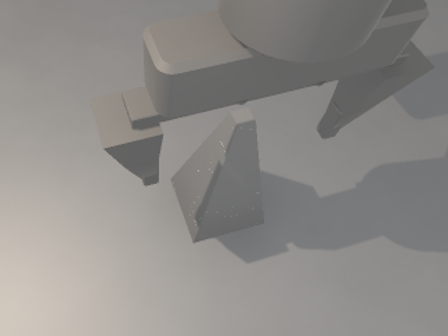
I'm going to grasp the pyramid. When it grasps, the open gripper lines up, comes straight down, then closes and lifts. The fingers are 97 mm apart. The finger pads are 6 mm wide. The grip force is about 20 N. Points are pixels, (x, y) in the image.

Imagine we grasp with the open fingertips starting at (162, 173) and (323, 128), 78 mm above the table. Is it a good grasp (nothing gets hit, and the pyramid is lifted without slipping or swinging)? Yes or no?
Yes
